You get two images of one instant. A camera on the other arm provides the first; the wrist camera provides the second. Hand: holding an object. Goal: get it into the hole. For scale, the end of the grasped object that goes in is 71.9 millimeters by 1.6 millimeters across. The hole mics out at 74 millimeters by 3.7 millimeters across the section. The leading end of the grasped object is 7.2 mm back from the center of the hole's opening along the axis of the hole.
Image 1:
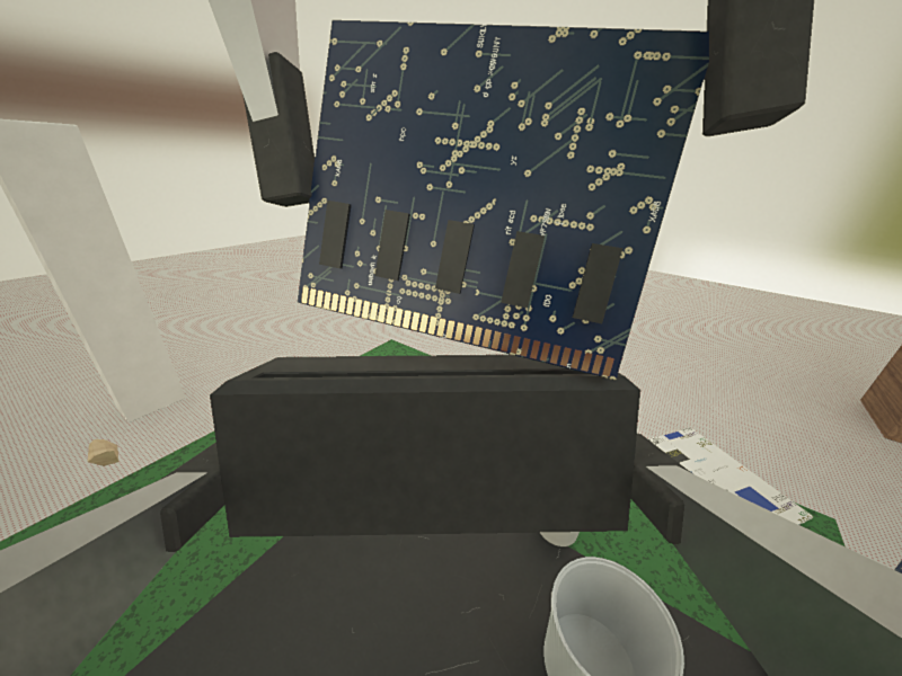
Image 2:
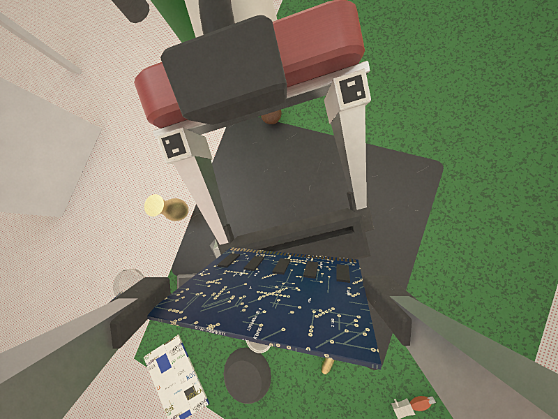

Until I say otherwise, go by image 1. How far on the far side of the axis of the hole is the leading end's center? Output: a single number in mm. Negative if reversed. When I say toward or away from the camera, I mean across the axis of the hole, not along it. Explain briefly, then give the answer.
Image 1: leading end at (440, 337), hole at (434, 372)
Image 2: leading end at (289, 254), hole at (290, 244)
Let g be the gap along the axis, d the offset away from image 1's camera, and s the offset to the right in image 1
s ≈ 1.5 mm
In image 1 it looks 7.7 mm out along the axis: 0.96 g + 0.27 d = 7.7
In image 2 it looks 5.2 mm out along the axis: 0.31 g + 0.9 d + 0.31 s = 5.2
Solving: g = 7.2 mm, d = 2.8 mm
Answer: 2.8
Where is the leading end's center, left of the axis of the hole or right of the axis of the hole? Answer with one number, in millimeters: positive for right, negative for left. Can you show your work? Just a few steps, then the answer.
Leading end at (440, 337), hole at (434, 372)
Gap along the axis ≈ 7.2 mm
Pushed straight in, it lands at (441, 369)
Its miss has a component of 6.9 px right
Scale that way ≈ 4.62 px/mm
Offset = 6.9 / 4.62 = 1.5 mm
Answer: 1.5
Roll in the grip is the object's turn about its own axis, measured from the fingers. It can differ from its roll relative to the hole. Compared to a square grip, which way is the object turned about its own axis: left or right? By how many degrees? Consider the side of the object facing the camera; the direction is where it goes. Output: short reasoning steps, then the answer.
Across its leading end, its midline runs from (304, 304) to (607, 377)
Square in the fingers, that would run from (305, 304) to (607, 377)
So it's rolled about 1° right
Answer: Right, 1°
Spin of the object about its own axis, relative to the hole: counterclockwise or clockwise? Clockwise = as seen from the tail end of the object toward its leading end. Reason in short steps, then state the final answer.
Across its leading end, its midline runs from (304, 304) to (607, 377)
Matched to the hole, that would run from (281, 305) to (593, 366)
So it's rolled about 15° clockwise
Answer: Clockwise
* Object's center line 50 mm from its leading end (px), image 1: (490, 86)
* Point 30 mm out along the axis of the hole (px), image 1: (431, 225)
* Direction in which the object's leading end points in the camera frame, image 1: [-0.20, 0.97, 0.16]
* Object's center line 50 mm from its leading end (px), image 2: (257, 314)
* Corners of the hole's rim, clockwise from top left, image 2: (230, 256), (352, 226), (354, 232), (232, 262)
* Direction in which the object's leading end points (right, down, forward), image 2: [0.26, -0.20, 0.94]
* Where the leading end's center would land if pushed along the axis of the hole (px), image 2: (289, 249)
